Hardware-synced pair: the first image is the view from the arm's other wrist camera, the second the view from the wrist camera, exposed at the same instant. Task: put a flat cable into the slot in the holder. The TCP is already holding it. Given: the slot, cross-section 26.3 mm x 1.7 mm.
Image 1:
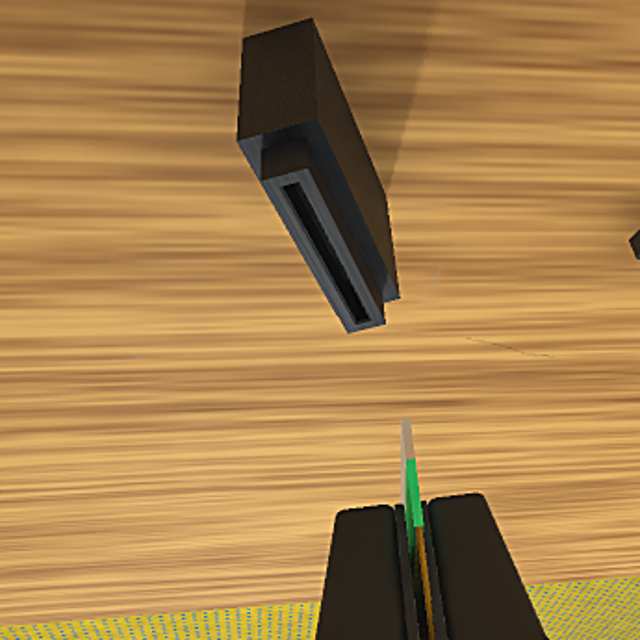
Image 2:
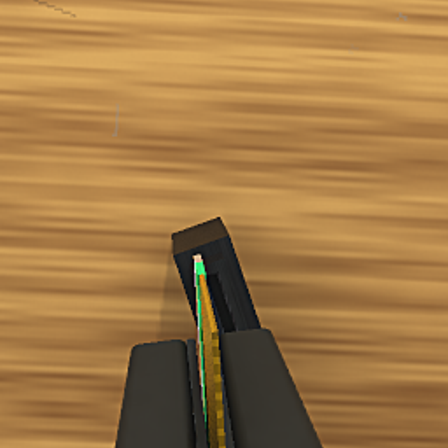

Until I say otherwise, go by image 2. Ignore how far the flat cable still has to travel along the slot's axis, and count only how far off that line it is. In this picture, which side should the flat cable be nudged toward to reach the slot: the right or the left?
It should be nudged toward the right.
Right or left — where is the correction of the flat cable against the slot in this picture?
Right
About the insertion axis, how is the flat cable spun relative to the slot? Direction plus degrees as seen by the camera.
CW 15°
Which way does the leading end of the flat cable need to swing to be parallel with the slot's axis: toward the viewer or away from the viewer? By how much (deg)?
0°
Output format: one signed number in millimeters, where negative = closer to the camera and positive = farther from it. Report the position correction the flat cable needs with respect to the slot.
8.8
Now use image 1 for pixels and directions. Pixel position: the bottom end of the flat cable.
[404, 479]
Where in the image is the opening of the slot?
[330, 260]
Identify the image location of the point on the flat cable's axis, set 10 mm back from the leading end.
[415, 580]
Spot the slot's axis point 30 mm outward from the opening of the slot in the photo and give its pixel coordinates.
[344, 512]
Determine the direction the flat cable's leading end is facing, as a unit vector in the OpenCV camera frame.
[-0.11, -0.71, 0.70]
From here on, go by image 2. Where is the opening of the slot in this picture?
[240, 362]
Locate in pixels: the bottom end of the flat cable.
[204, 368]
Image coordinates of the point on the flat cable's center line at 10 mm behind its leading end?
[209, 403]
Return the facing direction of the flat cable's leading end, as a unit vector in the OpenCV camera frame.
[-0.05, 0.08, 1.00]
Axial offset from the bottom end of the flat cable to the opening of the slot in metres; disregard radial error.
0.0239 m
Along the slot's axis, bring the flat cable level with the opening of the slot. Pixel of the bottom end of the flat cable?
[195, 311]
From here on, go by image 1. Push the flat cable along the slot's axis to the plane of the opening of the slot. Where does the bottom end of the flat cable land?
[383, 296]
